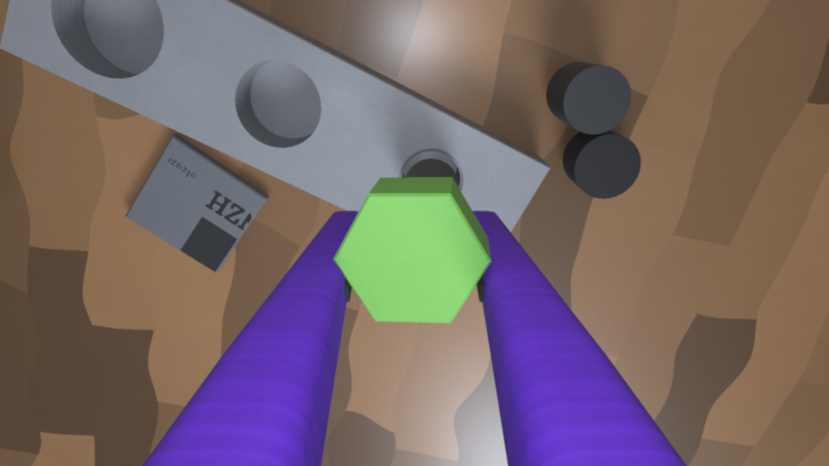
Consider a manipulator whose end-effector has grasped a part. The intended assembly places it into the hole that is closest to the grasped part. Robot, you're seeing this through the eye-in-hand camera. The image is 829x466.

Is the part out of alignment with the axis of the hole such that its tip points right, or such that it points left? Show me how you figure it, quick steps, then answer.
Tip at (431, 185)
50 mm back along its center line: (419, 230)
If it were straight, that would be at (437, 241)
The difference has a component of 17.2 px left
At about 4.08 px/mm, that's 17.2 / 4.08 = 4.2 mm
Its tail end leans asin(4.2 / 50) = 5° that way, so its tip points right
=> Right

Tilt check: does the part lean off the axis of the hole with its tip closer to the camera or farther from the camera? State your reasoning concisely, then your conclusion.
If it were straight, the part would be seen about 16° from end-on
It's seen about 13° from end-on
Its tail end leans 16 - 13 = 3° closer to the camera, so its tip points farther from the camera
=> Farther

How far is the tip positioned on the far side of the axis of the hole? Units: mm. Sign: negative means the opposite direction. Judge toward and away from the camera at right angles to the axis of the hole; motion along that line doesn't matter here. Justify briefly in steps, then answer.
Tip at (431, 185), hole at (431, 180)
Gap along the axis ≈ 2.4 mm
Pushed straight in, it lands at (431, 183)
Its miss has a component of 3.1 px farther from the camera
Scale that way ≈ 2.85 px/mm
Offset = 3.1 / 2.85 = 1.1 mm
=> 1.1

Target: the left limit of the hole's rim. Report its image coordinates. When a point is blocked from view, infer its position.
(402, 184)

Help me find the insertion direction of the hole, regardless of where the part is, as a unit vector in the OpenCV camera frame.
[0.00, -0.36, 0.93]

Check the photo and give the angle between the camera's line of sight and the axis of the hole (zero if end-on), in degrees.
15

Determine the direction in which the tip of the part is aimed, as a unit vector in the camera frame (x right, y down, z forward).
[0.09, -0.31, 0.95]
